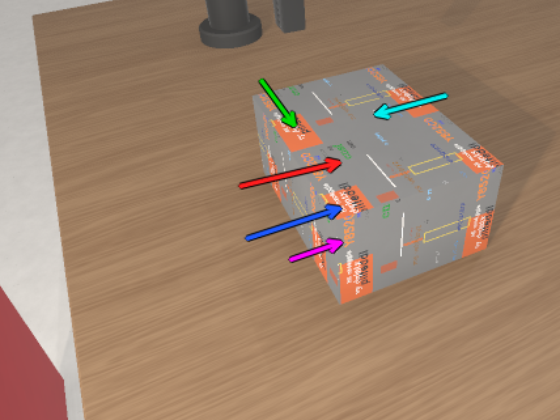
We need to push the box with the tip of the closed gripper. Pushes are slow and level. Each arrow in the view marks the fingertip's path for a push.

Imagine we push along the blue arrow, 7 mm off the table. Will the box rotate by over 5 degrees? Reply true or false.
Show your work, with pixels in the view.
The push goes from [247, 238] to [339, 208].
In the view, it goes mostly right.
The center of mass is at [364, 168]. Projected to the push's height, it's at [364, 200].
The push's line passes through the center of mass.
Pushing right, through the center of mass, slides it with almost no turn.
Answer: false
